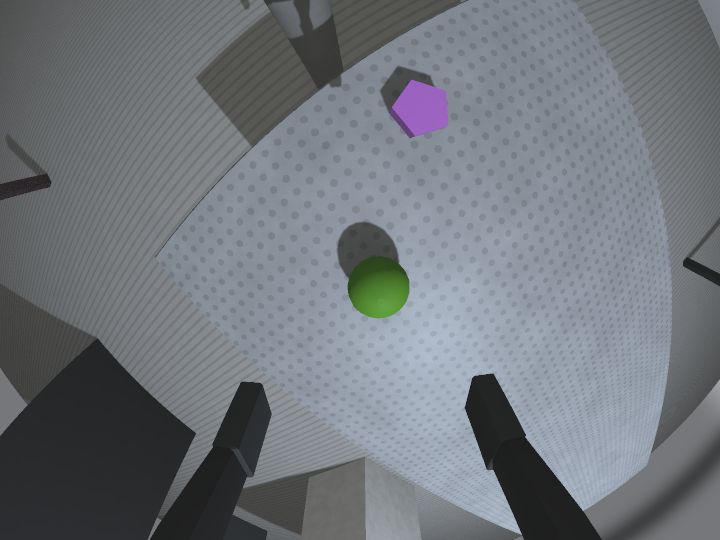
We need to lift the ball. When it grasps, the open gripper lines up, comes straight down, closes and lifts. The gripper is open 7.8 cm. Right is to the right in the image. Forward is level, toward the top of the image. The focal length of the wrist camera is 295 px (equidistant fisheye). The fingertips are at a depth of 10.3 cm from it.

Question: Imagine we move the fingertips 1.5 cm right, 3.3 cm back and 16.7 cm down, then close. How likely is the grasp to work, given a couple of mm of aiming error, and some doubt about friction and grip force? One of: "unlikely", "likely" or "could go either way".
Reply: could go either way
